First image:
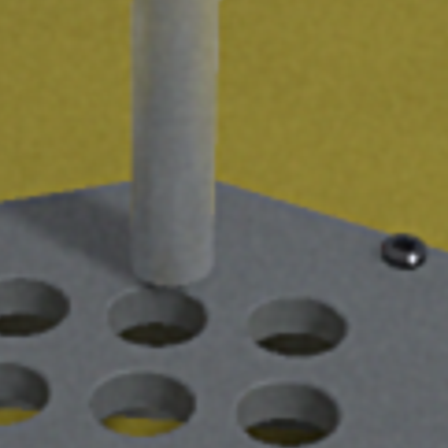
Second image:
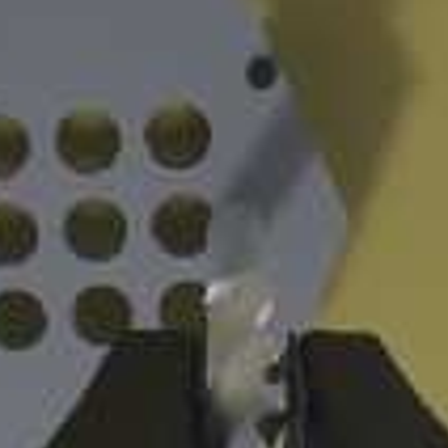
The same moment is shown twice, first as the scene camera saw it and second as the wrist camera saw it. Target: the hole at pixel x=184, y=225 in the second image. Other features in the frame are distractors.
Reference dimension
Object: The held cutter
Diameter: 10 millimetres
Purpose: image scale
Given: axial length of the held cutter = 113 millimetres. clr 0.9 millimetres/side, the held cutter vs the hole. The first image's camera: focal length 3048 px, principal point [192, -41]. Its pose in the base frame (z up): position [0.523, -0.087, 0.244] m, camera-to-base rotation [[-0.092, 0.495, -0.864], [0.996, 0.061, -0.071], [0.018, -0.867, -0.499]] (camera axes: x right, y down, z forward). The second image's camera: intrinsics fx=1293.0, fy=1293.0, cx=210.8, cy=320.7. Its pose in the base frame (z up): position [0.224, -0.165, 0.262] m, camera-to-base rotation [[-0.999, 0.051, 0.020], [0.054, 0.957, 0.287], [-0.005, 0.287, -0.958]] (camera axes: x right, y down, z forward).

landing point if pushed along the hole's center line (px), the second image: [235, 226]
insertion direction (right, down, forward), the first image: [-0.02, 0.87, 0.50]
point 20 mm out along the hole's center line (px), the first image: [158, 174]
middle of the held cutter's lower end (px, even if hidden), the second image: [235, 227]
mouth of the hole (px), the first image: [156, 315]
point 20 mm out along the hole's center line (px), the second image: [181, 250]
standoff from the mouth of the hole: 0.1 mm
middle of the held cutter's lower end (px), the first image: [171, 268]
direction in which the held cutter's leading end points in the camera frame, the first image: [-0.02, 0.87, 0.50]
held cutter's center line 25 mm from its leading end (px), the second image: [237, 259]
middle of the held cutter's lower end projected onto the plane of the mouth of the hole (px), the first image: [171, 269]
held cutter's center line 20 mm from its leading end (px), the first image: [173, 129]
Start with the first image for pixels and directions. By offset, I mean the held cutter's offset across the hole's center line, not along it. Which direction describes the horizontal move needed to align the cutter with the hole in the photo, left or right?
Left
